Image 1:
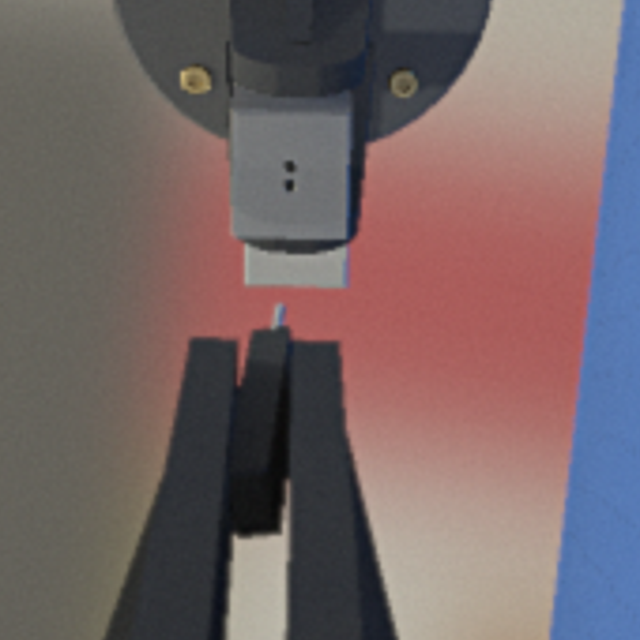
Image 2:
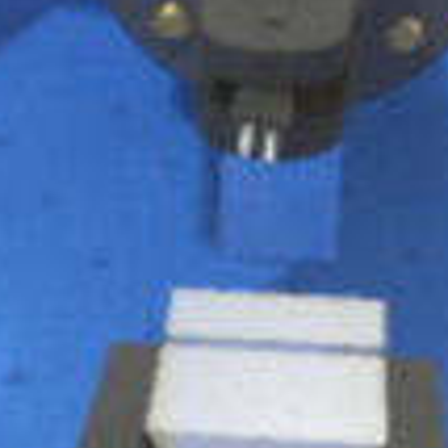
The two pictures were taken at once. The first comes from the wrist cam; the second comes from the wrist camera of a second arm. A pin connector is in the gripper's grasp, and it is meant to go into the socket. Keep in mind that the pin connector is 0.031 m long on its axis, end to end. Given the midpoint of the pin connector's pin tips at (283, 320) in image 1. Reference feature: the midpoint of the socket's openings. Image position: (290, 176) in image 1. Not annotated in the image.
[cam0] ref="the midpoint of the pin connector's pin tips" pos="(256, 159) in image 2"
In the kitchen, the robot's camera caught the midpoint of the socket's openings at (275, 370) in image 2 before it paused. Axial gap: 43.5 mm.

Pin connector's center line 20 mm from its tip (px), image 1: (264, 430)
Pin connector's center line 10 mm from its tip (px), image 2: (261, 117)
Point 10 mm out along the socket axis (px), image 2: (280, 314)
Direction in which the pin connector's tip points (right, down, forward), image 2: [-0.04, 0.41, -0.91]
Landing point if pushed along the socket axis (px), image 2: (228, 366)
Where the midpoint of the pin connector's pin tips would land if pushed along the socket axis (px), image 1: (289, 146)
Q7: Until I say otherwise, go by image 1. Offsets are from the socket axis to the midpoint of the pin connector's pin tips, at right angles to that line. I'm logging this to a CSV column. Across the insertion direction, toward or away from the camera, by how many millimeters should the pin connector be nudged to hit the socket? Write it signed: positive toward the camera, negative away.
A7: -3.8
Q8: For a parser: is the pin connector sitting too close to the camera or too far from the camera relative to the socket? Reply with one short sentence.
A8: It is too close to the camera.
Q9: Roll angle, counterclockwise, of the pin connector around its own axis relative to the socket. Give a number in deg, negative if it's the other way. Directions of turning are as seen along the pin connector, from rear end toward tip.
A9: 12
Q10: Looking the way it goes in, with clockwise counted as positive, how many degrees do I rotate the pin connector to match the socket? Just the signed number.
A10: +12
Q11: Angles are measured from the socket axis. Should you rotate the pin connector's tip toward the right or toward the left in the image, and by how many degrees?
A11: Toward the left, 4°
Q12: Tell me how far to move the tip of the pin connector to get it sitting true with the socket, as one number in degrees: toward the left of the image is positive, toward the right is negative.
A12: 4°
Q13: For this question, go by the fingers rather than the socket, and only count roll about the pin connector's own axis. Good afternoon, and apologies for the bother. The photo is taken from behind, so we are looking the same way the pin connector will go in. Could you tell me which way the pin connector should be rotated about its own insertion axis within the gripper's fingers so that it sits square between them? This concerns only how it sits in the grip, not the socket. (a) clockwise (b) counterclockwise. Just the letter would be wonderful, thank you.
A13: a
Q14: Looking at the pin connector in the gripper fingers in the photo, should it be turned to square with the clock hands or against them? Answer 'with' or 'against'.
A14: with
